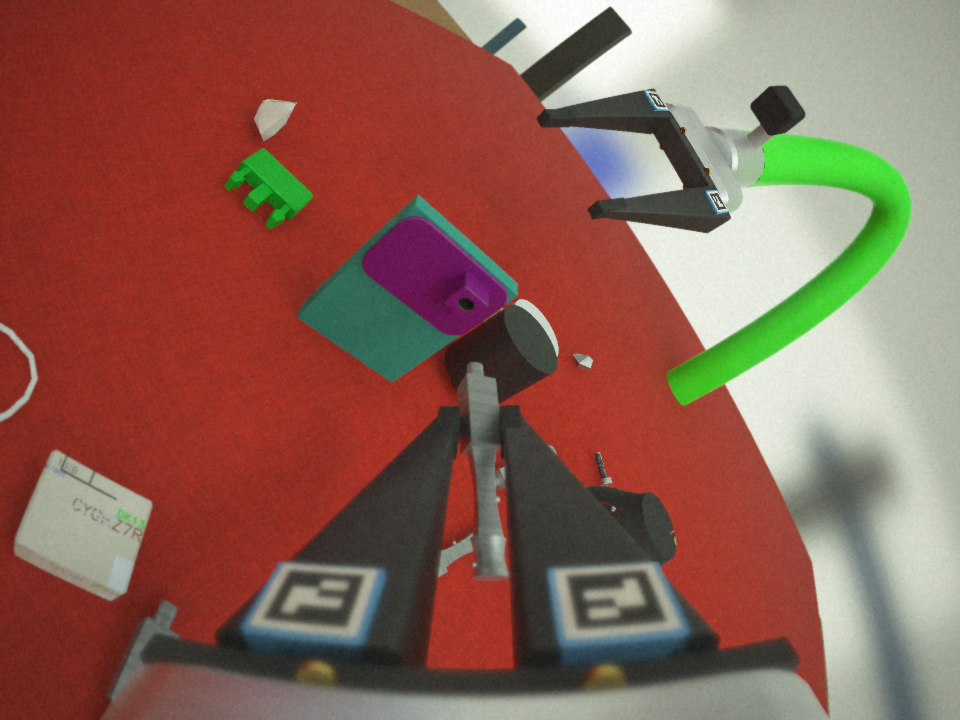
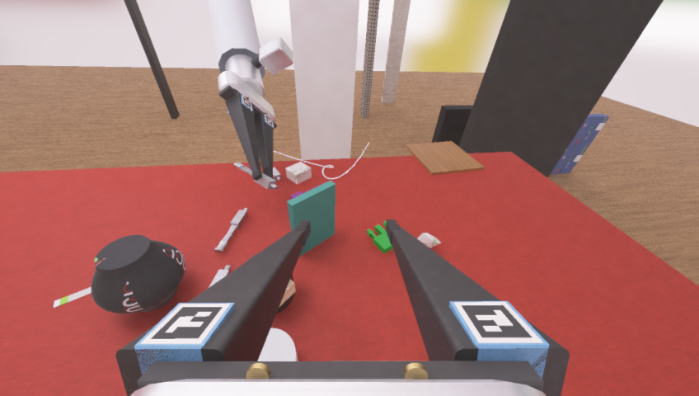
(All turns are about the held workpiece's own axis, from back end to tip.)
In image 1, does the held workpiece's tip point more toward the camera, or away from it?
away

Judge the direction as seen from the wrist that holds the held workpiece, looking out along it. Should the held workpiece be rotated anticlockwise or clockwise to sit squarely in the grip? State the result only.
anticlockwise
